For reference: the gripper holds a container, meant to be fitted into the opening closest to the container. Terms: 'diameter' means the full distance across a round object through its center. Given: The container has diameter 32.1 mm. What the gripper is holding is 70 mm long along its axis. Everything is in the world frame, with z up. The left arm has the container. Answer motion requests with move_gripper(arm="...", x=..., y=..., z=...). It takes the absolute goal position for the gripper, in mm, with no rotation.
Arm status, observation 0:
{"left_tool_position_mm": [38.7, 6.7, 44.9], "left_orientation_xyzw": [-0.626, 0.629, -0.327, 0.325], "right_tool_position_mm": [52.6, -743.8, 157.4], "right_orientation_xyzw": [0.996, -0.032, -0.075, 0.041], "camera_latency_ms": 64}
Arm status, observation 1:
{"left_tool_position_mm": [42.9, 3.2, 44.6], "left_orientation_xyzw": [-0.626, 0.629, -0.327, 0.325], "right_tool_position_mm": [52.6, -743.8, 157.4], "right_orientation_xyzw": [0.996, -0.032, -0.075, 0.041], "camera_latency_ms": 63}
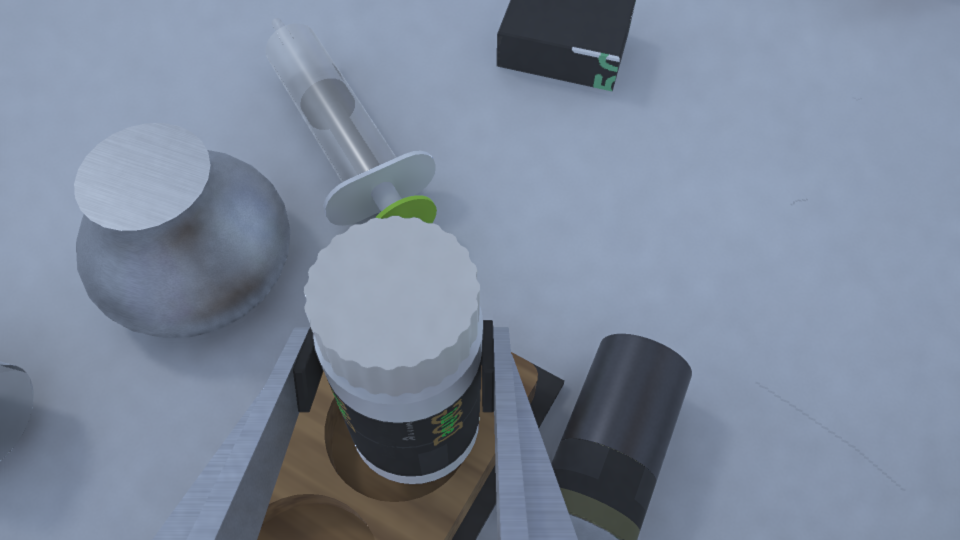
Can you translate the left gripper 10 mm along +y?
move_gripper(arm="left", x=42.9, y=13.2, z=44.6)
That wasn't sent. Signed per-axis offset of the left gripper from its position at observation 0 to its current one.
[4.2, -3.5, -0.3]
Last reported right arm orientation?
[0.996, -0.032, -0.075, 0.041]
